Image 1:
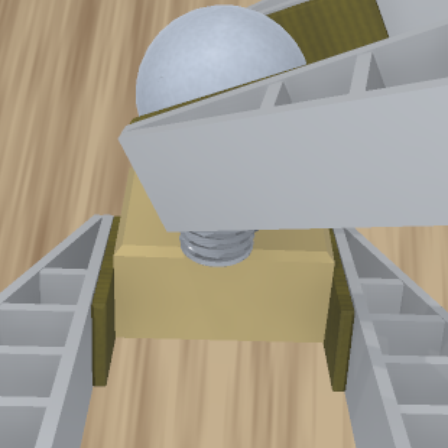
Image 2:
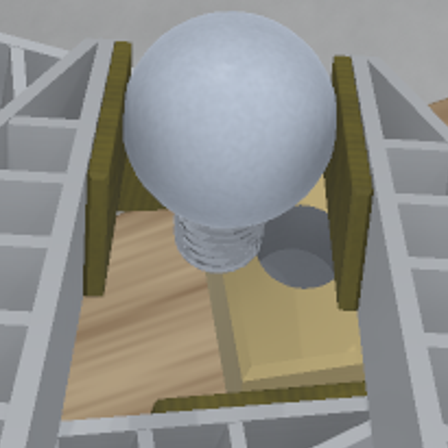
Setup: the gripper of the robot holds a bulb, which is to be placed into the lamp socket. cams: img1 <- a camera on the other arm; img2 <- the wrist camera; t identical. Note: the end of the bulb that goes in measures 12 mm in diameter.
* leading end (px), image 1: (216,246)
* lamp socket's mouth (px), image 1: (231,214)
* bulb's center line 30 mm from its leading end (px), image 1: (225,74)
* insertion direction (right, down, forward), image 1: [-0.08, 0.85, 0.52]
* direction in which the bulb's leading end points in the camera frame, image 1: [-0.08, 0.85, 0.52]
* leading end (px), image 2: (218,235)
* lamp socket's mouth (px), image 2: (302,245)
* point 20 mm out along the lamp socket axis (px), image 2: (318,163)
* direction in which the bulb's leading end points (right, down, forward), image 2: [-0.09, 0.66, 0.74]
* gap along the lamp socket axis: 1.3 mm
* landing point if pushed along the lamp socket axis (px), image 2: (217,240)
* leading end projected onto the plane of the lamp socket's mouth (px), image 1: (216,252)
